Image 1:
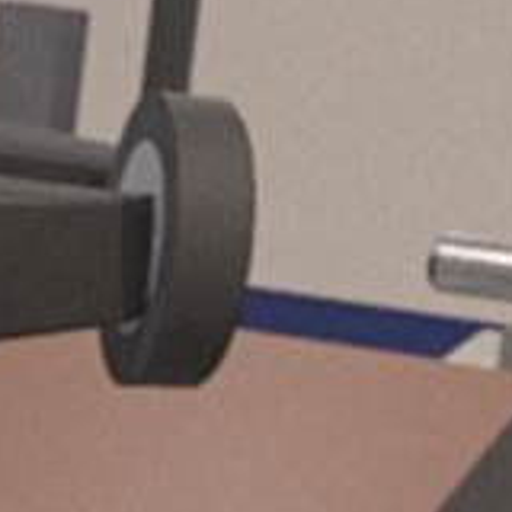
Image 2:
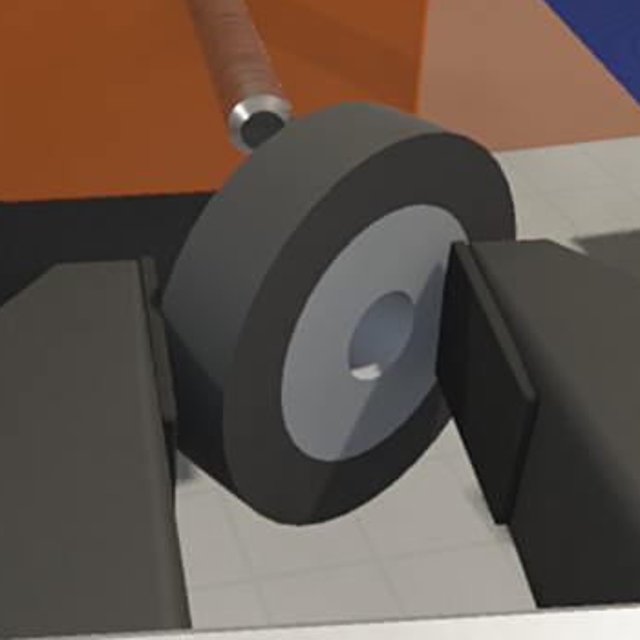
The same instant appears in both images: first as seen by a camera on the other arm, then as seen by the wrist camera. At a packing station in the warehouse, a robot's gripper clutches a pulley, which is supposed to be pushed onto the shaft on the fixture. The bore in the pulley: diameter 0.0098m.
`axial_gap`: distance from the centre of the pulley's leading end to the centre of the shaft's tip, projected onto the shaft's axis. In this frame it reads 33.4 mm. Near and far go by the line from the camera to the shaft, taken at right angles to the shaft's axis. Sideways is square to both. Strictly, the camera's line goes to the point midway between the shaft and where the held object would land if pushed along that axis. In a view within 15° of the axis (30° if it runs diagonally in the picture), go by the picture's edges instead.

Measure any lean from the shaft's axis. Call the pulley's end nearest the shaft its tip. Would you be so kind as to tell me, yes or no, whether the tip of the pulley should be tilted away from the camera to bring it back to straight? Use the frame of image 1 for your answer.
No
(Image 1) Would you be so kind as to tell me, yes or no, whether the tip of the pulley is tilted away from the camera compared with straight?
Yes
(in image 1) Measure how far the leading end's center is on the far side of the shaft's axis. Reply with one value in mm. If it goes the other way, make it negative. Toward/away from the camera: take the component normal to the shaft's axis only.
1.7
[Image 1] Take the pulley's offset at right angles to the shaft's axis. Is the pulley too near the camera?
No
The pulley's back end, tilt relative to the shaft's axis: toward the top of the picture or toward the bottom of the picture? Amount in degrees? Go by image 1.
4° down
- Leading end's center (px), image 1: (209, 242)
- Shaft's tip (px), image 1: (431, 260)
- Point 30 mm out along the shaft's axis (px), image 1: (230, 232)
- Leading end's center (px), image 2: (303, 291)
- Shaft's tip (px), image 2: (262, 130)
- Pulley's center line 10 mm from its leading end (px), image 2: (376, 332)
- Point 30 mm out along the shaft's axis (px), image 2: (310, 255)
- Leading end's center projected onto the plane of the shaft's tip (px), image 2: (252, 146)
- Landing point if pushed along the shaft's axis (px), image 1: (431, 274)
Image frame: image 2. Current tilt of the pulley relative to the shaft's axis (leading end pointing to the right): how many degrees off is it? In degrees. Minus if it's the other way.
-33
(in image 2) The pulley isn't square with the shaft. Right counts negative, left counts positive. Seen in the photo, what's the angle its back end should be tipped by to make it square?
33°
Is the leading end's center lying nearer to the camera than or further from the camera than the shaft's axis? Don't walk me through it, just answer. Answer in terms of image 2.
Further
